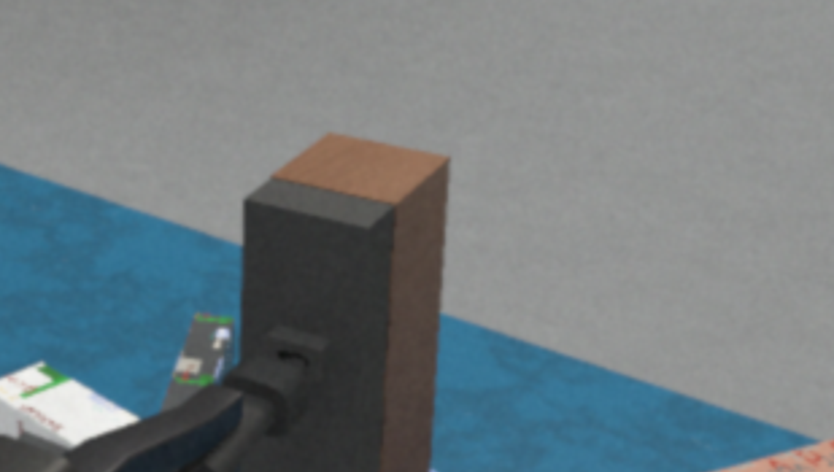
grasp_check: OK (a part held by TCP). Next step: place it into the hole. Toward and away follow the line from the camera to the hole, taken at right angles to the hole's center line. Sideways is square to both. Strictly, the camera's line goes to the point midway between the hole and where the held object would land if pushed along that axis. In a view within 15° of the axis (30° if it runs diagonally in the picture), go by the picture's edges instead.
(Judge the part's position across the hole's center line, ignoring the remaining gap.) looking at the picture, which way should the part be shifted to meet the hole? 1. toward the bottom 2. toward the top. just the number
2
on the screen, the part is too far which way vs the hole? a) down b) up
a
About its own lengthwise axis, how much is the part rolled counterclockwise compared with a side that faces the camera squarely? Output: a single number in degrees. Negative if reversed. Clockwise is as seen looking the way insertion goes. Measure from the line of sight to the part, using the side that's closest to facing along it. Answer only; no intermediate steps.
32.3
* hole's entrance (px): (292, 359)
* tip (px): (298, 361)
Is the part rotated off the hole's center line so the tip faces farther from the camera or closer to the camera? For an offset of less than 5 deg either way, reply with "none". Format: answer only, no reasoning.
none
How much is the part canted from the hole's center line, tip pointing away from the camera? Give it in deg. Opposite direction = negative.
-2.0
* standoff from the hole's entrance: 0.0002 m
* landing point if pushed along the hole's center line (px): (298, 360)
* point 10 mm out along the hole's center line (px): (279, 371)
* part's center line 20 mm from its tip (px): (271, 388)
